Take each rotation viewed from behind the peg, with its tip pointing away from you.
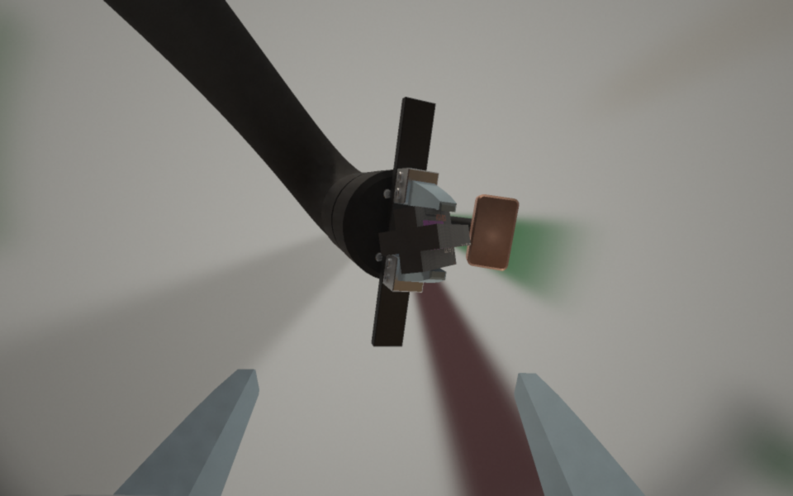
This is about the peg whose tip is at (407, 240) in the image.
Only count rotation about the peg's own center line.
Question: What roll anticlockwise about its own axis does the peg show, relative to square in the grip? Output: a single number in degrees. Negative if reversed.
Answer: -17
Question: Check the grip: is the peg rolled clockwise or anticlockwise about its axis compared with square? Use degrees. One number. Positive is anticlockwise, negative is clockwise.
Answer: -17
